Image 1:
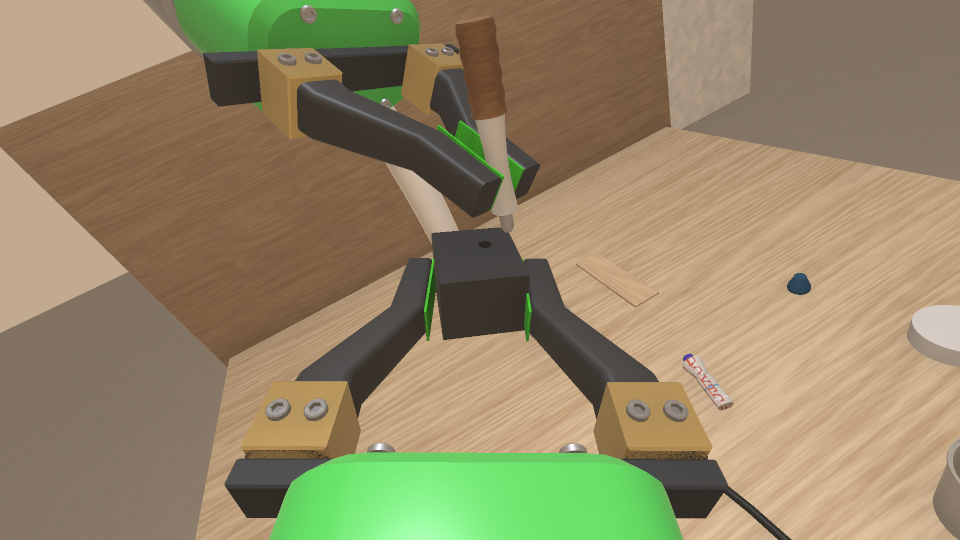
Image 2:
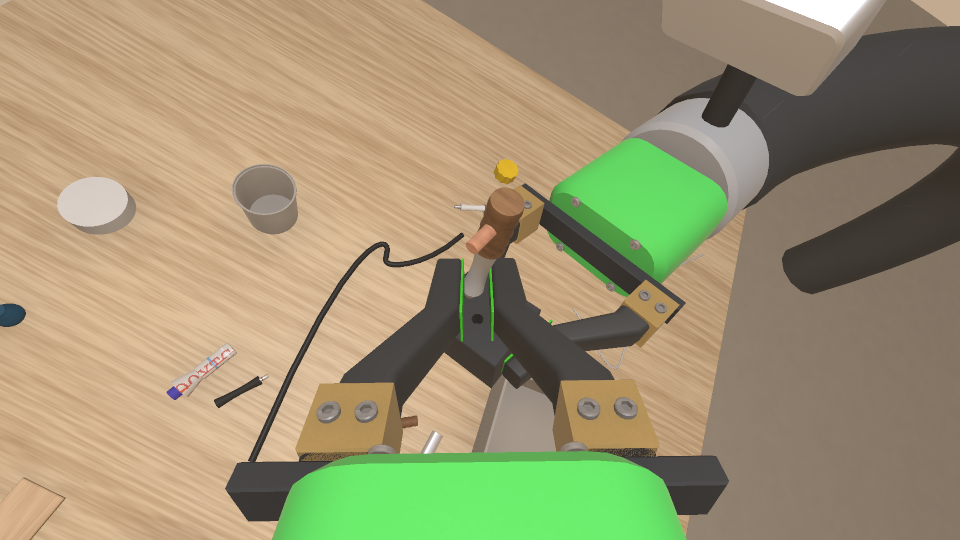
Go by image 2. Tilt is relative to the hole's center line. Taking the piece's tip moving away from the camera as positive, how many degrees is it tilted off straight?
6°
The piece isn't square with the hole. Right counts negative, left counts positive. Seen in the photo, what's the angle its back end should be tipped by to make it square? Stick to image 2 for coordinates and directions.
9°
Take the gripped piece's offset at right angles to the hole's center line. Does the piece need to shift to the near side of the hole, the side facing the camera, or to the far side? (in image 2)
near
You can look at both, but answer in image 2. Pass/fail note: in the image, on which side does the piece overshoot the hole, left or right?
Left
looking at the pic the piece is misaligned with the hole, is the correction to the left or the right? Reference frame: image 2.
to the right
